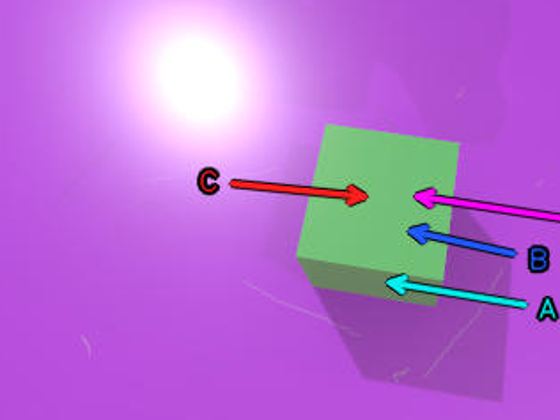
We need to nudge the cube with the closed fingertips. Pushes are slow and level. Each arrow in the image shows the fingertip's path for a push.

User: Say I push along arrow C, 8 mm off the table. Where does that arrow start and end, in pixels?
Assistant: From (232, 183) to (363, 196)

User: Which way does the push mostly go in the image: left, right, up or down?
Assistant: right

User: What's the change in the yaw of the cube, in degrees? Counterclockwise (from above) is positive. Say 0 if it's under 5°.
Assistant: -23
